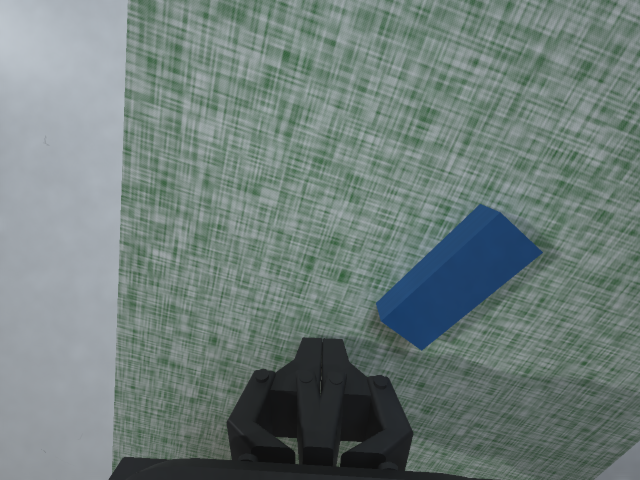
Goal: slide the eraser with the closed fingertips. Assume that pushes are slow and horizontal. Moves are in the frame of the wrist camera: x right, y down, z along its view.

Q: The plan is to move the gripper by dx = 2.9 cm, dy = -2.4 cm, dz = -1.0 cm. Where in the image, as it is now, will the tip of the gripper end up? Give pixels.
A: [395, 312]

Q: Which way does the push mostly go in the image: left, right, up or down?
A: right

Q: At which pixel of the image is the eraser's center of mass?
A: [449, 280]

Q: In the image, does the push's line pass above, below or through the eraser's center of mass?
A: Through it

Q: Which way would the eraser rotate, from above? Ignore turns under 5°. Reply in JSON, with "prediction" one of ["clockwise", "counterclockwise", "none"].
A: {"prediction": "none"}

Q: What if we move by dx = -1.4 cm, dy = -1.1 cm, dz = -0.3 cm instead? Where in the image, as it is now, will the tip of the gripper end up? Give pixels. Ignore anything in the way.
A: [288, 335]
